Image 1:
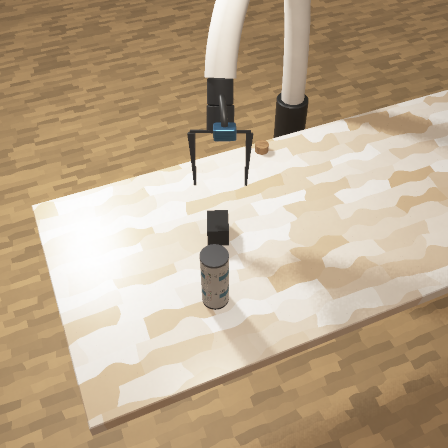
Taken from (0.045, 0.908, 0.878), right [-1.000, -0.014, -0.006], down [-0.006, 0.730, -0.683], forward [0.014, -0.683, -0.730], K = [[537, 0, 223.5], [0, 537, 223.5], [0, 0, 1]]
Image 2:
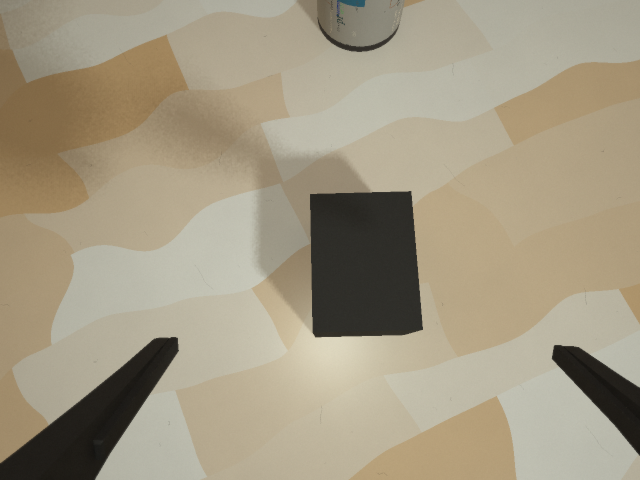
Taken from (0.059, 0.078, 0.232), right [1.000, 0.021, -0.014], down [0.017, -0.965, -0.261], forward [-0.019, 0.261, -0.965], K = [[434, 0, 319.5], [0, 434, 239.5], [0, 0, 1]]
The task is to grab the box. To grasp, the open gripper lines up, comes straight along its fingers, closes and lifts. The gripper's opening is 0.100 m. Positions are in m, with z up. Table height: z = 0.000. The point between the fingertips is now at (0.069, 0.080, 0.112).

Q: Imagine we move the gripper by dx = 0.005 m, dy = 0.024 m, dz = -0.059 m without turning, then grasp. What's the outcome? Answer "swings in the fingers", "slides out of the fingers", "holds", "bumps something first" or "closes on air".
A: closes on air
